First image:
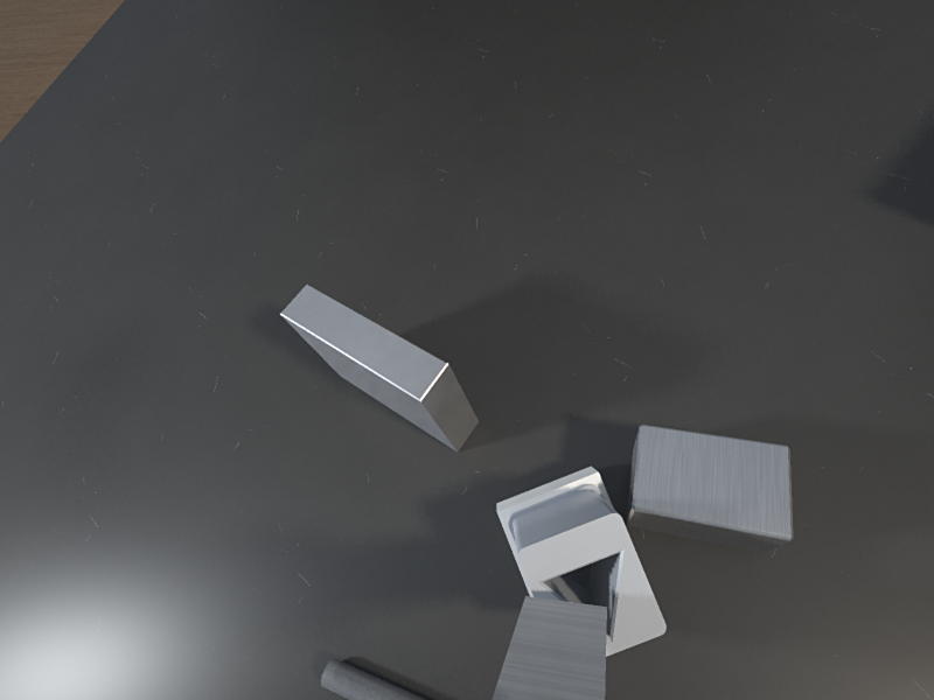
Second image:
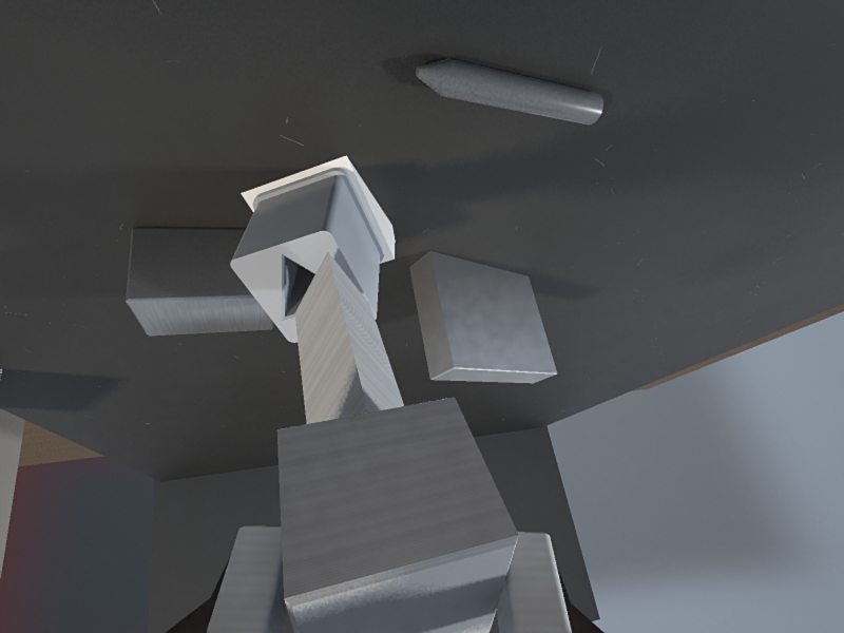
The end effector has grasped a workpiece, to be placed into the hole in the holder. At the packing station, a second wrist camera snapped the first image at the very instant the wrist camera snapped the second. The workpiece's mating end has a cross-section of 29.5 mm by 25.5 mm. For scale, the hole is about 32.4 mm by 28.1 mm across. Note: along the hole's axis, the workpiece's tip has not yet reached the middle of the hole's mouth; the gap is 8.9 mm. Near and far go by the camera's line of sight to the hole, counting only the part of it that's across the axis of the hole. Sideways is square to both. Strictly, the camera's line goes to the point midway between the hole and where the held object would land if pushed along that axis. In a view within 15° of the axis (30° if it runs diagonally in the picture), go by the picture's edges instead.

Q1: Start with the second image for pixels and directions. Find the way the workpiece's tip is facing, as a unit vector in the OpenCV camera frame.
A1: [-0.27, -0.57, 0.77]
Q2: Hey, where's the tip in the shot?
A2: [331, 290]
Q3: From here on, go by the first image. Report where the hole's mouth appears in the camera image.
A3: [591, 591]
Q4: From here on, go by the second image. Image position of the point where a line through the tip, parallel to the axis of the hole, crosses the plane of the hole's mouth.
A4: [333, 276]
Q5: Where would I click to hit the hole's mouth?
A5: [307, 292]
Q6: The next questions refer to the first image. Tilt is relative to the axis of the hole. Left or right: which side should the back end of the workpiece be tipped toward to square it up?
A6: Right
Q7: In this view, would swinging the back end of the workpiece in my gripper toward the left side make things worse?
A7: Yes
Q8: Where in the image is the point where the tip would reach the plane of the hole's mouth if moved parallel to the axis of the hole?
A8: [562, 613]
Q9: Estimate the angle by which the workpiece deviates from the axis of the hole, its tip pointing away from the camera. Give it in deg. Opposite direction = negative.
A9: -1.0
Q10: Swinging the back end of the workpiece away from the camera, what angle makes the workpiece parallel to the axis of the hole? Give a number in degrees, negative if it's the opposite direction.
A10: -1.0
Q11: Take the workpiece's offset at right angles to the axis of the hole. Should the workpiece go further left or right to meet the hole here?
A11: right
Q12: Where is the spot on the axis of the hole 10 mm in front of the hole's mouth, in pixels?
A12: [596, 602]
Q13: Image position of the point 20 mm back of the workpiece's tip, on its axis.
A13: [560, 658]
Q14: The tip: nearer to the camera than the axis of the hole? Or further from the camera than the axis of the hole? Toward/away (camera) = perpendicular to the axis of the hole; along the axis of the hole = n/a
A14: further
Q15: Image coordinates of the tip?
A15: [565, 624]
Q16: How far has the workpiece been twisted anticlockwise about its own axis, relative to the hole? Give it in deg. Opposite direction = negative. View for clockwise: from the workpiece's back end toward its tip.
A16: -21.9
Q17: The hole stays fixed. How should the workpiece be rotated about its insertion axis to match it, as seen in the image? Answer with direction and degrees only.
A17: counterclockwise 21.9 degrees
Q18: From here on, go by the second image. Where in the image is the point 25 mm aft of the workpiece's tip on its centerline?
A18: [340, 329]
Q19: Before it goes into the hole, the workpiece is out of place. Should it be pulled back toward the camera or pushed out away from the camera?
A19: Pushed out
